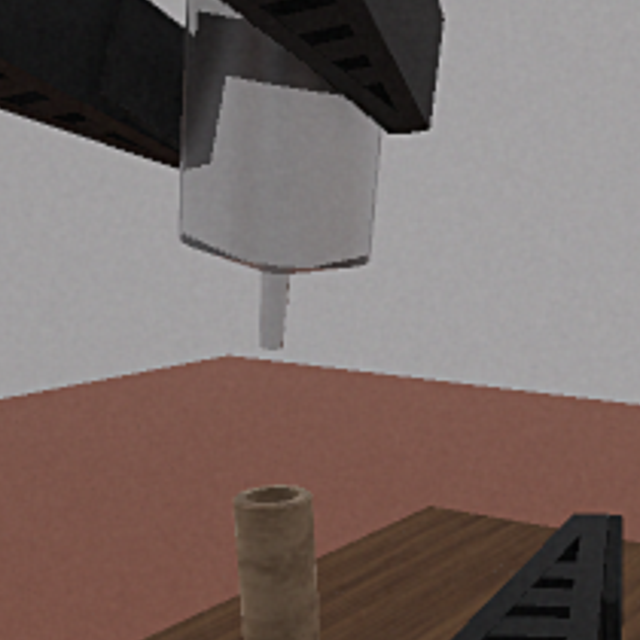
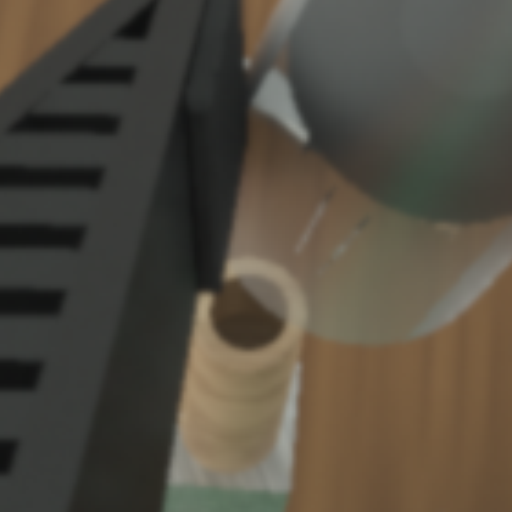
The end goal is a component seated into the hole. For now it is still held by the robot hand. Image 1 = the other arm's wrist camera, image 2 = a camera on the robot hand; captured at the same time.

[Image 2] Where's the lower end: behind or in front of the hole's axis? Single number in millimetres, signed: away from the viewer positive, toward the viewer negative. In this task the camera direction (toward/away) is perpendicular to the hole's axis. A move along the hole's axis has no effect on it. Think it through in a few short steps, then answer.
Image 2: lower end at (314, 255), hole at (249, 311)
Image 1: lower end at (270, 346), hole at (272, 495)
Let g be the gap along the axis, d the offset away from image 2's camera, and s the offset to the right in image 2
s ≈ 4.3 mm
In image 2 it looks 4.9 mm out along the axis: 0.35 g + 0.93 d - 0.03 s = 4.9
In image 1 it looks 18.8 mm out along the axis: 0.96 g + 0.19 d - 0.21 s = 18.8
Solving: g = 21.0 mm, d = -2.5 mm
Answer: -2.5
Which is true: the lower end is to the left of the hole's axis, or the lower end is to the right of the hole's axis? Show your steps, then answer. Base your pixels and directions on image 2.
Lower end at (314, 255), hole at (249, 311)
Gap along the axis ≈ 21.1 mm
Pushed straight in, it lands at (292, 349)
Its miss has a component of 49.8 px to the right
Scale that way ≈ 11.48 px/mm
Offset = 49.8 / 11.48 = 4.3 mm
Answer: right
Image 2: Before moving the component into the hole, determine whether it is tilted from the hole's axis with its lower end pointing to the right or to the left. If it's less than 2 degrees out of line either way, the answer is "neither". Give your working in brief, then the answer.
Lower end at (314, 255)
30 mm back along its center line: (430, 88)
If it were straight, that would be at (355, 74)
The difference has a component of 76.3 px to the right
At about 15.57 px/mm, that's 76.3 / 15.57 = 4.9 mm
Its upper end leans asin(4.9 / 30) = 9° that way, so its lower end points to the left
Answer: left
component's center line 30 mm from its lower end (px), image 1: (286, 101)
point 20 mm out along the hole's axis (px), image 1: (262, 349)
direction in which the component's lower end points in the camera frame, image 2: [-0.30, 0.53, 0.79]
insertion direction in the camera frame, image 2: [-0.14, 0.56, 0.81]
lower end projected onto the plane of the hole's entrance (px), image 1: (281, 505)
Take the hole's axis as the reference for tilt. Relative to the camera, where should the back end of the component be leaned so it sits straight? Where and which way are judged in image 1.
Away from the camera
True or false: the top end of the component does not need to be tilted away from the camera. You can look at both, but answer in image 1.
False
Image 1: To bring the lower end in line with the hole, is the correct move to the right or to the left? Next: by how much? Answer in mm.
left, 1.0 mm
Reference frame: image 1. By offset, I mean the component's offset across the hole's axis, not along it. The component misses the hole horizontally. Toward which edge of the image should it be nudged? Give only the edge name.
left
